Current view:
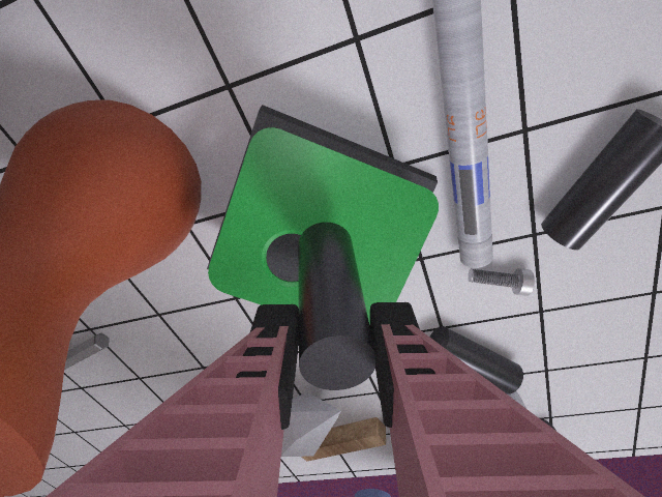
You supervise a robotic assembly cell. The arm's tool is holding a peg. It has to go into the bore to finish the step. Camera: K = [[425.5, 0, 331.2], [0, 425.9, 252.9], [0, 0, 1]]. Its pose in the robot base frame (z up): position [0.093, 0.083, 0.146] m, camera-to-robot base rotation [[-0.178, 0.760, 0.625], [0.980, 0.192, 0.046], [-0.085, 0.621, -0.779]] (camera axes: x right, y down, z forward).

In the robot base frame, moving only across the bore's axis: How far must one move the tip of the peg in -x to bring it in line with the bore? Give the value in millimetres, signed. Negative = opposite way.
-8
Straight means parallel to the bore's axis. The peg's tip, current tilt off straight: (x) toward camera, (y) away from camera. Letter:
x
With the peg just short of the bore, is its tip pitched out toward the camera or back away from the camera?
Out toward the camera
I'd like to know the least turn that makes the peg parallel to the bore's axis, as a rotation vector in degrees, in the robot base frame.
[3, -15, 2]
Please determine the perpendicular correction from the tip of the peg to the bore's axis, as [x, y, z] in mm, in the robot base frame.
[8.3, -9.0, 4.1]
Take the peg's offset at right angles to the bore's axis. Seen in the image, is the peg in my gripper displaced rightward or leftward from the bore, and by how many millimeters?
Rightward, 11 mm
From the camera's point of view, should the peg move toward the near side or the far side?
Toward the far side.
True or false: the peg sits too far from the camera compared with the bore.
False
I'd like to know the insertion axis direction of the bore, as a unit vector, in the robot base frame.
[0.37, -0.07, -0.92]
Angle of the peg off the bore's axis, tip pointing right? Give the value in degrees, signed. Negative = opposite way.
-1
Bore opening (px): (291,259)
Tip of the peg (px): (325,245)
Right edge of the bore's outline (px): (317,258)
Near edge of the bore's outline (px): (290,234)
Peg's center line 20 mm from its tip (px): (329,285)
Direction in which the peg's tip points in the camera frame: [-0.07, -0.54, 0.84]
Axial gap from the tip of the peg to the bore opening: 10 mm
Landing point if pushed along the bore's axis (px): (323,237)
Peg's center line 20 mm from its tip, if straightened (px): (328,268)
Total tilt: 15 degrees
